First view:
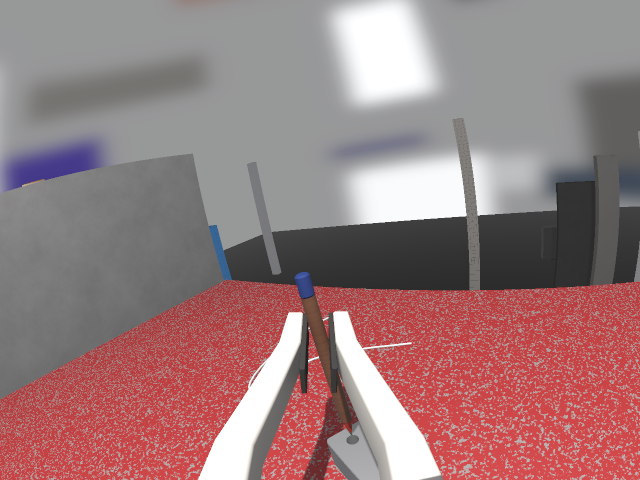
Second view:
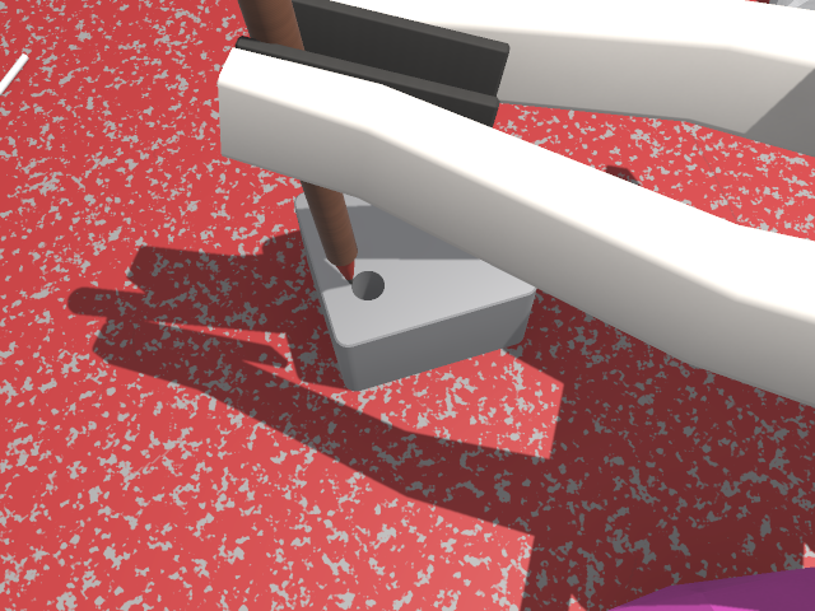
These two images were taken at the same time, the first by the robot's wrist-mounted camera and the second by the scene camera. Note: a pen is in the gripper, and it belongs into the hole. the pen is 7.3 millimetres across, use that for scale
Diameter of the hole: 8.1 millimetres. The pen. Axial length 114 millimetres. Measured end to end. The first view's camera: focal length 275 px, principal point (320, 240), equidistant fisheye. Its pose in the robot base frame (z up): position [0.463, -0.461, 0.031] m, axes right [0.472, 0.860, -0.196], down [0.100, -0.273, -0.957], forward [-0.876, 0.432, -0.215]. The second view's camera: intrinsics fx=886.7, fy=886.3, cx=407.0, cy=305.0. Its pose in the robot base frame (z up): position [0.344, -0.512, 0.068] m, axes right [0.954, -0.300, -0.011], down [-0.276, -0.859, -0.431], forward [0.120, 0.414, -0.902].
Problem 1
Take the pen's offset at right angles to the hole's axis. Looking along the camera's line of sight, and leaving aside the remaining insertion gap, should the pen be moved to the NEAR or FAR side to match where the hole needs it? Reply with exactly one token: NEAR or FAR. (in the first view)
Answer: NEAR
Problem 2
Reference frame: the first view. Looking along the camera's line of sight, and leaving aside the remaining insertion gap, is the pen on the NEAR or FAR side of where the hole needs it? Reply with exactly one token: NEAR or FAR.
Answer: FAR
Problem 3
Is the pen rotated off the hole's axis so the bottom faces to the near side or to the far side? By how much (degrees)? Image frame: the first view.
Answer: 3 degrees to the near side
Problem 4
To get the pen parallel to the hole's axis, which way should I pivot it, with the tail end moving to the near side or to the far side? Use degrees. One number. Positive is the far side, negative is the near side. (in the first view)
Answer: -3
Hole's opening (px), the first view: (352, 439)
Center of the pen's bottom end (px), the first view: (351, 434)
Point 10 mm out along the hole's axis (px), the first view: (350, 431)
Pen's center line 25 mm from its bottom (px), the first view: (343, 410)
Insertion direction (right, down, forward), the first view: [0.20, 0.96, 0.21]
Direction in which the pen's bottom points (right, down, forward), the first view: [0.25, 0.95, 0.17]
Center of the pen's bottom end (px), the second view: (351, 283)
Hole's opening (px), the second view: (368, 285)
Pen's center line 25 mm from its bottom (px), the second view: (336, 235)
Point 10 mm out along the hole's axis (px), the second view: (365, 266)
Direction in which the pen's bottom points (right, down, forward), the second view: [0.07, 0.39, 0.92]
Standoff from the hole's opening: 0.2 mm
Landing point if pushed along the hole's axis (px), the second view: (351, 283)
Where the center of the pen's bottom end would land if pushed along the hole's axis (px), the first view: (351, 435)
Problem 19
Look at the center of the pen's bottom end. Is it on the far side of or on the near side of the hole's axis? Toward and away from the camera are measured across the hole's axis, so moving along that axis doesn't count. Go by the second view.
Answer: Far side
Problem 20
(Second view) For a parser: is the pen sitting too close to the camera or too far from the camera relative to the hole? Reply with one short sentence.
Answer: It is too far from the camera.
